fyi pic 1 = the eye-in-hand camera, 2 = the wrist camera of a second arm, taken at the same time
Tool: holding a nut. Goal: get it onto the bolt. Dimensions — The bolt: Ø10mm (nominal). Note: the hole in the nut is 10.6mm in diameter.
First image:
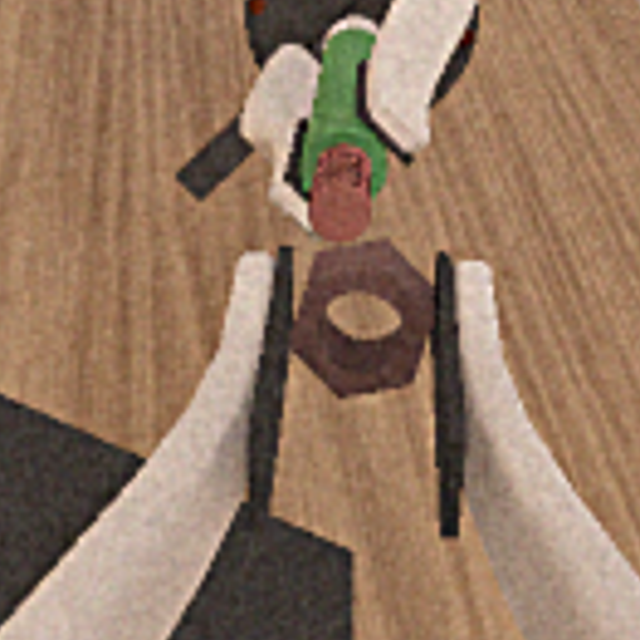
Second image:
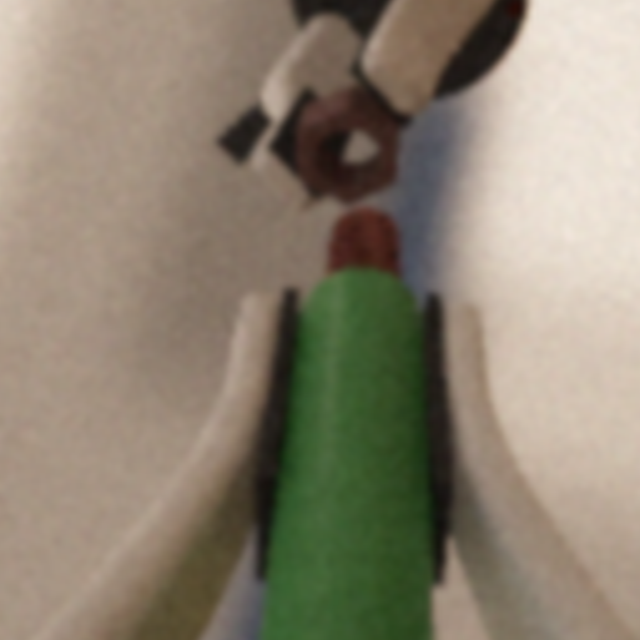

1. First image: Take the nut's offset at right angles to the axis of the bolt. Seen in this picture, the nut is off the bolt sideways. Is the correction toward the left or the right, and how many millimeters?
Toward the left, 5 mm
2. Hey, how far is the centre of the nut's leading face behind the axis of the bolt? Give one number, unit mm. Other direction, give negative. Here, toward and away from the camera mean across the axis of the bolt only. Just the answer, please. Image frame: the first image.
0
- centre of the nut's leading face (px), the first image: [366, 300]
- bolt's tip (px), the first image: [339, 214]
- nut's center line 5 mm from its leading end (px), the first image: [362, 319]
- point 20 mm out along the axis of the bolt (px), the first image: [333, 272]
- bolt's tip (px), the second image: [365, 237]
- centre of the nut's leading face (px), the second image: [347, 159]
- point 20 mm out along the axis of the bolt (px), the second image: [368, 168]
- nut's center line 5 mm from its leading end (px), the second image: [350, 143]
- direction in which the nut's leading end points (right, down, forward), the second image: [-0.05, 0.42, -0.90]
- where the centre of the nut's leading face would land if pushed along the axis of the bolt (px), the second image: [339, 255]
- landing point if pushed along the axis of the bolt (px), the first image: [369, 212]
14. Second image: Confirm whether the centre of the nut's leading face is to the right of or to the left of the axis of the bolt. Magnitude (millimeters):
3 mm left
